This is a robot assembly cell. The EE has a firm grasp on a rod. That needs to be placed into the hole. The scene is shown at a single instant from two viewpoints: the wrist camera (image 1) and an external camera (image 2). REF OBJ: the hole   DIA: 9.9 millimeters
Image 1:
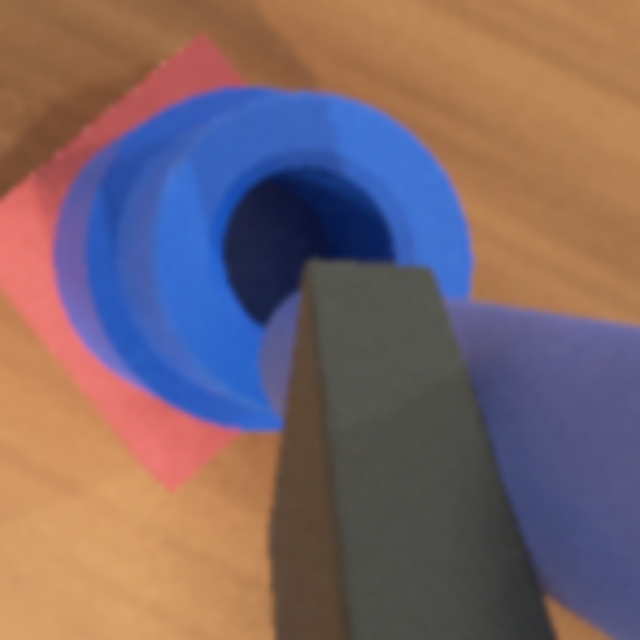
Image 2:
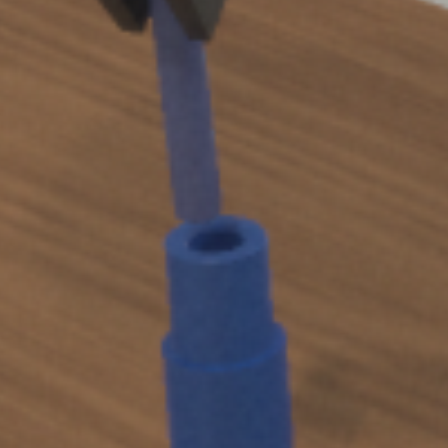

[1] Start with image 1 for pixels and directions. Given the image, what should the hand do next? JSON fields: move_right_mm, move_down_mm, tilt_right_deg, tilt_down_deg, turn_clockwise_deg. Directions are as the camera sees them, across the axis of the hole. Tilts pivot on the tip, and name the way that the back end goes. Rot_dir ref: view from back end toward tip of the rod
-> {"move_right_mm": 0.3, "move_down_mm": -5.6, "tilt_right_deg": 2, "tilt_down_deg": -1, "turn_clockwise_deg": 0}
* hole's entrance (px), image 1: (311, 254)
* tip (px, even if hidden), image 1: (339, 364)
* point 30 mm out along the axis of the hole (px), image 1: (446, 251)
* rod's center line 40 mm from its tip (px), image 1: (551, 445)
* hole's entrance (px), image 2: (215, 237)
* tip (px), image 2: (199, 213)
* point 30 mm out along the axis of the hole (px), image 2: (203, 83)
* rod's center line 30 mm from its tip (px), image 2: (180, 57)
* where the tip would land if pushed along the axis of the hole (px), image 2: (202, 251)
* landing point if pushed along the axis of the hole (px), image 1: (311, 357)
